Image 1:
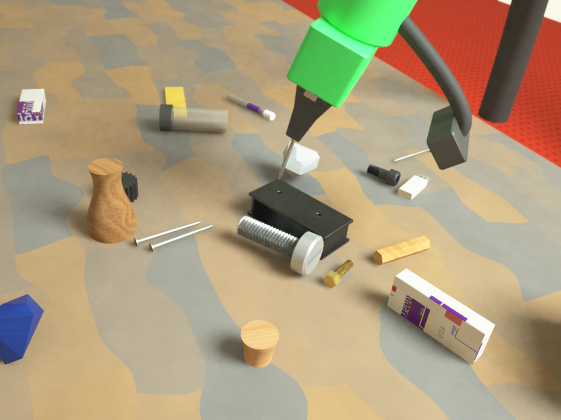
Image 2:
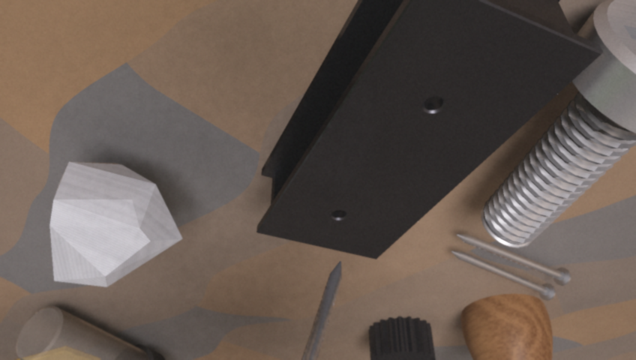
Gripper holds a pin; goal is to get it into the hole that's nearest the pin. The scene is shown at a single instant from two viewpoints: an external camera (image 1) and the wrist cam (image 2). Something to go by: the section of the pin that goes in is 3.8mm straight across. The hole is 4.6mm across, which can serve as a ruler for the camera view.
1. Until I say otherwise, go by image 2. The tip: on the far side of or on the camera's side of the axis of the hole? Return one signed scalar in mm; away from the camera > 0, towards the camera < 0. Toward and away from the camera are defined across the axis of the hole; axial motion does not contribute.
2.6

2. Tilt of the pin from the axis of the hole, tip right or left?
right

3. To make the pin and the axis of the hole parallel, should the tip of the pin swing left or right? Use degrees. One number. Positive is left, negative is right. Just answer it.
15

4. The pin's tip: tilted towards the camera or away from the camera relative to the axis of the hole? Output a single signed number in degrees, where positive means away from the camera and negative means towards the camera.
11

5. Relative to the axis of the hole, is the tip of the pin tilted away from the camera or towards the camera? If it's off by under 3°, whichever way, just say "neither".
away
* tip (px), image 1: (278, 179)
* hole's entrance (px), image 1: (279, 192)
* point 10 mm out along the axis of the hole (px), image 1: (280, 184)
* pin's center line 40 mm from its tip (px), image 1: (292, 143)
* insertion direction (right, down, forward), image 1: [-0.09, 0.82, 0.56]
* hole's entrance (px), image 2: (339, 215)
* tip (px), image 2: (340, 261)
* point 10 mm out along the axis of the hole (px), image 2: (339, 243)
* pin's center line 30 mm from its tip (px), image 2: (311, 351)
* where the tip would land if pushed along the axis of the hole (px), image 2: (339, 219)
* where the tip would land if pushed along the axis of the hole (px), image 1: (277, 192)
